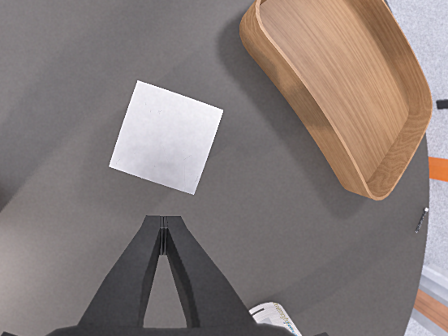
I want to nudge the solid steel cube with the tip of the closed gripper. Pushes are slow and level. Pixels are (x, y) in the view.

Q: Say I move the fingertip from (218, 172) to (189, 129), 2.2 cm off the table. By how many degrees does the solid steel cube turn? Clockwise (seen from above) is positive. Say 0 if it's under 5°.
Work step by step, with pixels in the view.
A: In the view, it goes mostly up.
The center of mass is at (165, 136).
The push's line passes right of the center of mass.
Pushing up, right of the center of mass, turns it counterclockwise.
Answer: -17
